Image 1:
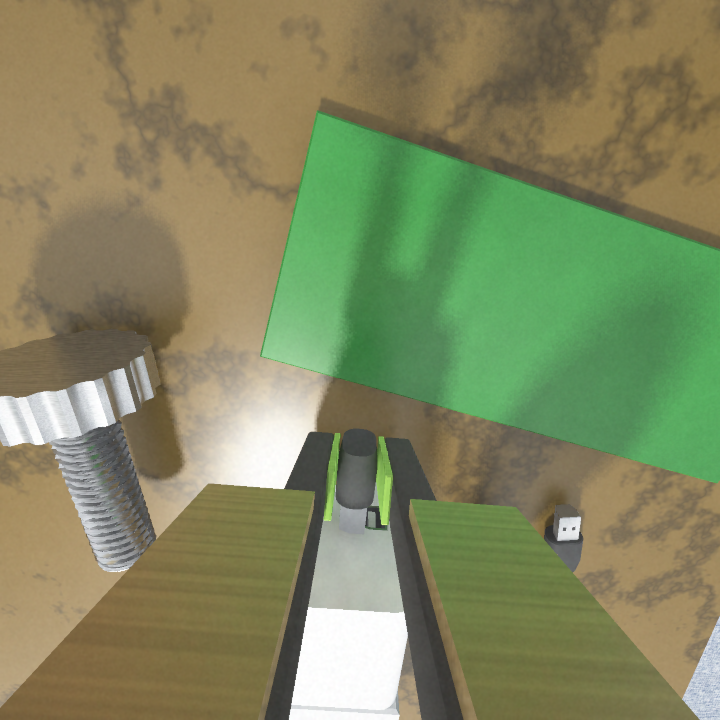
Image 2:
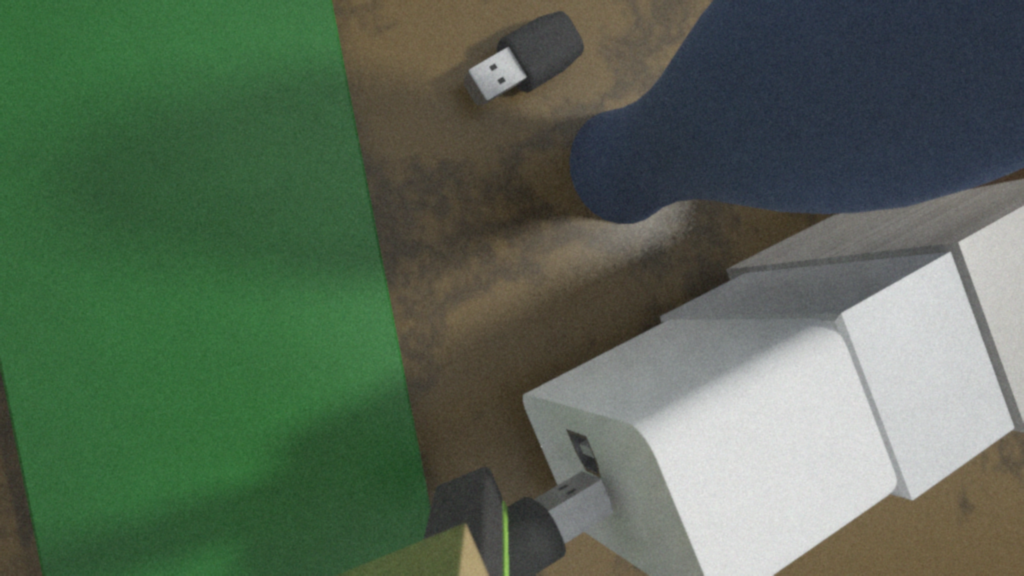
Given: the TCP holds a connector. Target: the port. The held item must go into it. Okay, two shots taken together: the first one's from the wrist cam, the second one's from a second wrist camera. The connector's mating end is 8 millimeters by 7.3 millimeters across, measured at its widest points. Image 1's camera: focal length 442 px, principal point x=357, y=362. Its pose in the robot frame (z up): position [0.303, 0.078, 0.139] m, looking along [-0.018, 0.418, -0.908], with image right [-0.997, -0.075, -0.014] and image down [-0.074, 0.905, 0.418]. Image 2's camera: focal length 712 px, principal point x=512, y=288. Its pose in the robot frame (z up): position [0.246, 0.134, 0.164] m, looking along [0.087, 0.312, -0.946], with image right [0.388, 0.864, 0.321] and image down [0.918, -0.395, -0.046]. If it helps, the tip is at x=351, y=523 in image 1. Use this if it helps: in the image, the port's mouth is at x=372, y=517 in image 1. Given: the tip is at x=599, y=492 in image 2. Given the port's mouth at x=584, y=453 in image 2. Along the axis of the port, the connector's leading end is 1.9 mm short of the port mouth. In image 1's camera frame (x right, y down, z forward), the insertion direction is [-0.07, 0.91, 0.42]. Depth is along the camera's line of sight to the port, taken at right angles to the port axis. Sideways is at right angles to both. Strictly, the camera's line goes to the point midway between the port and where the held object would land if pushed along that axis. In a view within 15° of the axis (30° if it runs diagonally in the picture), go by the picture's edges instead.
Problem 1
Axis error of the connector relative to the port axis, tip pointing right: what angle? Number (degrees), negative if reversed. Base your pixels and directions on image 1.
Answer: 0

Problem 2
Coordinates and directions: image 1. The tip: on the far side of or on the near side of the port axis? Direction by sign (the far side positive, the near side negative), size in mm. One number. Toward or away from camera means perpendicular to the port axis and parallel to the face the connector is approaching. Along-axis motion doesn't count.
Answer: -5.2

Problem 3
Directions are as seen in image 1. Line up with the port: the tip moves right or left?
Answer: right

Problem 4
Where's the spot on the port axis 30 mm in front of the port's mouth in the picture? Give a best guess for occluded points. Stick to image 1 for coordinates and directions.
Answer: x=381, y=434

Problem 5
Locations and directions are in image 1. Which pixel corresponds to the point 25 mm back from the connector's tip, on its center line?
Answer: x=358, y=454

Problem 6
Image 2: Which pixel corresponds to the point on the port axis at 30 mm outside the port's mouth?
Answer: x=446, y=531

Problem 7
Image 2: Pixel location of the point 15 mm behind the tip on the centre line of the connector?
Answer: x=532, y=533

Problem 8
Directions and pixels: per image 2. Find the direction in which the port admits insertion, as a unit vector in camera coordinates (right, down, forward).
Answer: [0.86, -0.39, 0.31]

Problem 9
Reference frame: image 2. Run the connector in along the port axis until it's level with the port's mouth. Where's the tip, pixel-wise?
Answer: x=607, y=487

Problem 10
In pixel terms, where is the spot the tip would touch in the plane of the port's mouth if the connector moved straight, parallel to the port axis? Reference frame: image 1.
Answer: x=351, y=527

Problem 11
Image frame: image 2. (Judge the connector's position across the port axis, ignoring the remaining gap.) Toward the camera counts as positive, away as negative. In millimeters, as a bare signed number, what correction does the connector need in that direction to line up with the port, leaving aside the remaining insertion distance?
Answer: -2.1

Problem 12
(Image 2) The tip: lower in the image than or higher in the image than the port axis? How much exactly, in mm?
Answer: lower, 7.5 mm

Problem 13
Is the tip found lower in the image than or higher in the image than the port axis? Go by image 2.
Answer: lower
